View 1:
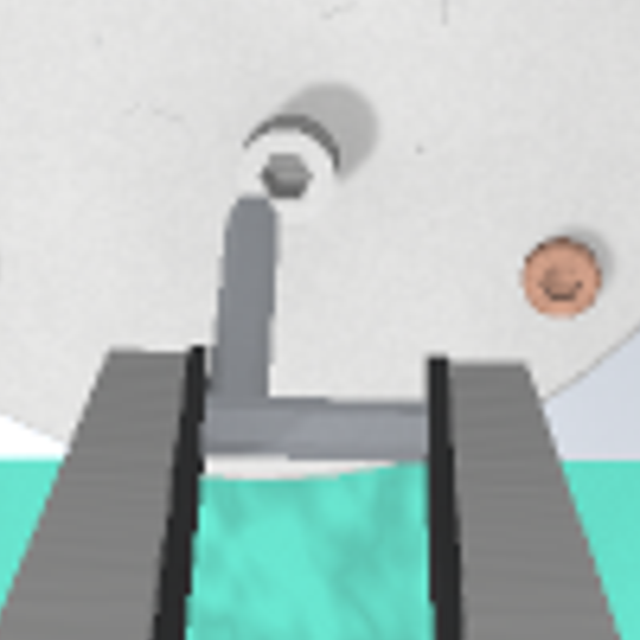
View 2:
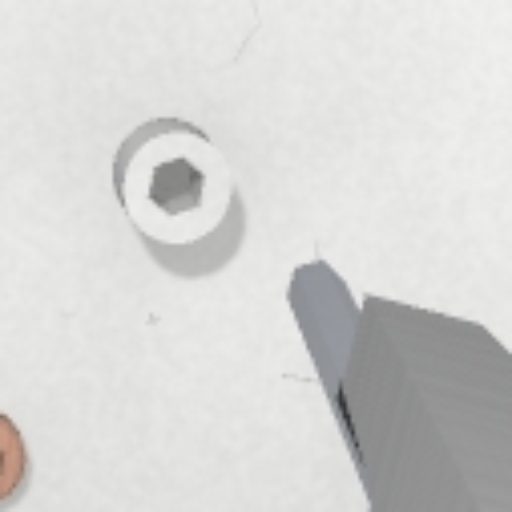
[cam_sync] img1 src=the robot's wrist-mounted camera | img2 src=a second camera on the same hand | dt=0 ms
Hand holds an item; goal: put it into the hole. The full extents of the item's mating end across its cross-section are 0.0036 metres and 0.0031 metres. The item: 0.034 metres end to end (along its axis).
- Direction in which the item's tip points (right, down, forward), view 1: [-0.01, -0.44, 0.90]

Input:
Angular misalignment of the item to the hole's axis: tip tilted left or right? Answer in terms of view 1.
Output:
Left

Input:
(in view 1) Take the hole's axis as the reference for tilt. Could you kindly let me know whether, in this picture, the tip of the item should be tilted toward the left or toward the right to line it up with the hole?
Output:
The tip should be tilted toward the right.
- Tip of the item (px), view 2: (315, 287)
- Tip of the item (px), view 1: (253, 215)
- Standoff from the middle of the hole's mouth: 22.6 mm
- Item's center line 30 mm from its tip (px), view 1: (236, 412)
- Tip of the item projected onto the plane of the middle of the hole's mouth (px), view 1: (282, 124)
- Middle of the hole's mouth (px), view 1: (286, 177)

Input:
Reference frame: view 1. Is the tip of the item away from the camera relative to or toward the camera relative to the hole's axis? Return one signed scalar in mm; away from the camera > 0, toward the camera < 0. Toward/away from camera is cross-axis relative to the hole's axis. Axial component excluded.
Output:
-3.9
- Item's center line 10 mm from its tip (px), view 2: (340, 345)
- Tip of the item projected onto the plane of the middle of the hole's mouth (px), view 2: (237, 196)
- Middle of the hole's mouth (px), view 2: (177, 187)
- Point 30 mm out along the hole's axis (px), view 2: (274, 313)

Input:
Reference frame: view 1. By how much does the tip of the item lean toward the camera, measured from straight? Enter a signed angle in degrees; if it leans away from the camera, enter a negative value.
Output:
4°

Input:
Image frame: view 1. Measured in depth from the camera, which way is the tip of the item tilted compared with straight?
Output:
Toward the camera

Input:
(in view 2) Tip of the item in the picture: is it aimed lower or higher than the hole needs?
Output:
higher

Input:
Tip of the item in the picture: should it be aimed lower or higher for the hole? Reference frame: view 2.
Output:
lower
